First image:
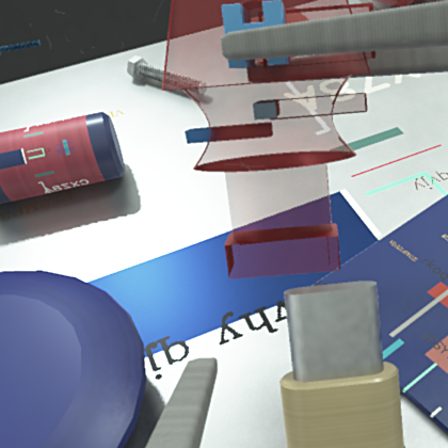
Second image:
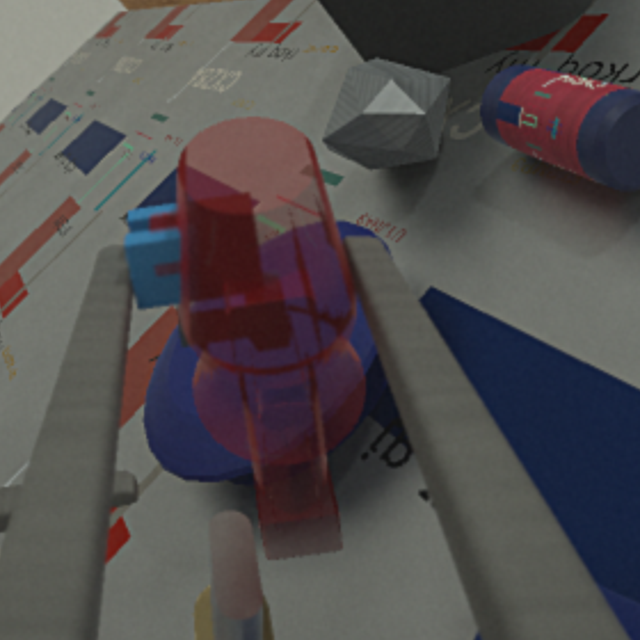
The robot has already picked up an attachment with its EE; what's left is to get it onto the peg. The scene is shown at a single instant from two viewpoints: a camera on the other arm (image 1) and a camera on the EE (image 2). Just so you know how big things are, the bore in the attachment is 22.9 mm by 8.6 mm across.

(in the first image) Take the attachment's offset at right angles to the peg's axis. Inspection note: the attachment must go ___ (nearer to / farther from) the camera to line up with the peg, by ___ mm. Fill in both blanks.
Nearer to, 13 mm
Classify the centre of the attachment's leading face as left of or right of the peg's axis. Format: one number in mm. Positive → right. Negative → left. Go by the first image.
-11
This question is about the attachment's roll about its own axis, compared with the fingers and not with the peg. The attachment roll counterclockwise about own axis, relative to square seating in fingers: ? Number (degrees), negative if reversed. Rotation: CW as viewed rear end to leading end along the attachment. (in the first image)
0.4
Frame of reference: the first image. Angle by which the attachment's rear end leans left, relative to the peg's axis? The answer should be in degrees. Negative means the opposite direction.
-0.6
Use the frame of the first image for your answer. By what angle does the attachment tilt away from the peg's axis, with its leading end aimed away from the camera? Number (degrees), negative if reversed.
7.3
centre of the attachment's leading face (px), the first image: (285,267)
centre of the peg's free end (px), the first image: (330,287)
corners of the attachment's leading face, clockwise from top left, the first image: (234,263), (338,255), (340,270), (228,279)
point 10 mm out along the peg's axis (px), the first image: (326,246)
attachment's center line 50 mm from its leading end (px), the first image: (265,64)
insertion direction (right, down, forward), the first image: [0.10, 0.98, 0.17]
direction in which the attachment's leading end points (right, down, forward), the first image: [0.08, 0.95, 0.30]
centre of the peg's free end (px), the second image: (234,561)
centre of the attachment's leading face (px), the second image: (293,492)
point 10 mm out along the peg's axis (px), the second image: (234,518)
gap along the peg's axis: 4 mm
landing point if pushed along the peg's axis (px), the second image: (293,508)
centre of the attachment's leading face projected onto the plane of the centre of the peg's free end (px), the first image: (287,282)
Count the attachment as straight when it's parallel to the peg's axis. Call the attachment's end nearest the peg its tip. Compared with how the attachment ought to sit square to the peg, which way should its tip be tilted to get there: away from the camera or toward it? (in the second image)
Toward it
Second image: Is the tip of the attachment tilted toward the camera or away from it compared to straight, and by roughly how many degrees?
Away from the camera, 1.7°
